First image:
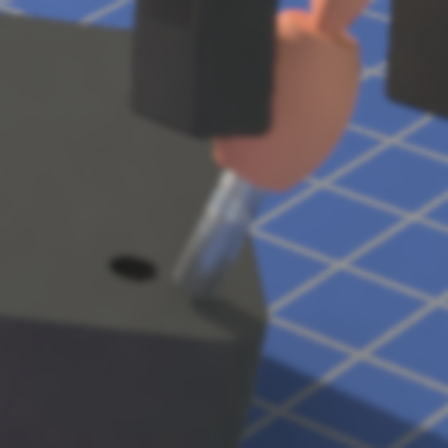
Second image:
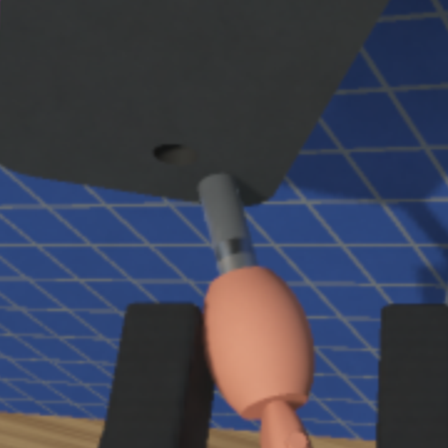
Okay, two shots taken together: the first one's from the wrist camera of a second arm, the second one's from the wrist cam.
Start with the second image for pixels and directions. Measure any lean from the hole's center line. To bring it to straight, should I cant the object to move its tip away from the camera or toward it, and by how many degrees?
Tip toward the camera, 4°
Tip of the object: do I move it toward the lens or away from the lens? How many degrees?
Toward the lens, 4°
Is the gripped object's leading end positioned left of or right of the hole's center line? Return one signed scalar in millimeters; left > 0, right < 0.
-4.3
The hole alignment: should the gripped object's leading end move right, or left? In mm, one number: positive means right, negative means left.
-4.3
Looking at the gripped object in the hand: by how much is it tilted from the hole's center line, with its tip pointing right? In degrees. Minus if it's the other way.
-16
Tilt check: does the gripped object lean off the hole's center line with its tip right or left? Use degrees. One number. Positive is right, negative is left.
-16
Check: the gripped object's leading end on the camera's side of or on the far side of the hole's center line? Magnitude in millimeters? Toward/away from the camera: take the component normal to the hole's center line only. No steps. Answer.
Far side, 4.1 mm
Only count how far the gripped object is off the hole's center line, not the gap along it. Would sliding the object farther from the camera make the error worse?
Yes
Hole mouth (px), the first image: x=133, y=268
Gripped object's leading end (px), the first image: x=193, y=288
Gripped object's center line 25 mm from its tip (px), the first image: x=322, y=31
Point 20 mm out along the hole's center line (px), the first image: x=175, y=60
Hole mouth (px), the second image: x=175, y=154
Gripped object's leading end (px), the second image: x=216, y=183
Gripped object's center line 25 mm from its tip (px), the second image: x=274, y=405
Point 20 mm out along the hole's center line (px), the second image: x=161, y=343
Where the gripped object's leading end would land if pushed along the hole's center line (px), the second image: x=217, y=177
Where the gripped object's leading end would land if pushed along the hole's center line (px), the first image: x=192, y=294
